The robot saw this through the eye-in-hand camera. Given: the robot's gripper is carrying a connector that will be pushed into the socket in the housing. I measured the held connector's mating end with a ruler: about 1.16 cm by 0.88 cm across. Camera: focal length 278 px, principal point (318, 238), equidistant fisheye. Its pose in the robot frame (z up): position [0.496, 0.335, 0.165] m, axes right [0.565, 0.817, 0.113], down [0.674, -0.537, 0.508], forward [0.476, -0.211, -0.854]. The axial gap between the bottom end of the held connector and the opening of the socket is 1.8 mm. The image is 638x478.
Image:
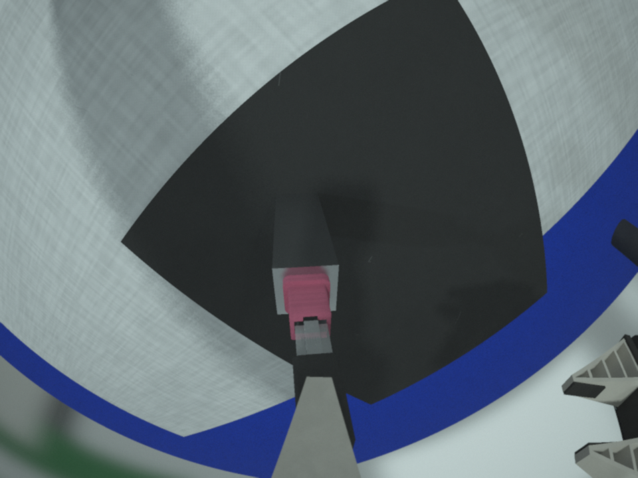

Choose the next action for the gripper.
It's lined up and straight, so guide it straight in.
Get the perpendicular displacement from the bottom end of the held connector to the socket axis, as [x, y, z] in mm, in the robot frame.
[0.0, 0.0, 0.0]
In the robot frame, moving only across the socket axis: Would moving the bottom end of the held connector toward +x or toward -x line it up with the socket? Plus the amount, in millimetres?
0 mm
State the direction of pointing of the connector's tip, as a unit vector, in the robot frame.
[0.00, 0.00, -1.00]
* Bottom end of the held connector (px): (311, 330)
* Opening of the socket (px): (310, 326)
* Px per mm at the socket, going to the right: 2.7
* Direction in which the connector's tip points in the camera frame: [-0.11, -0.50, 0.86]
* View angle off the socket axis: 49.0°
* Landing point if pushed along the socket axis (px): (310, 326)
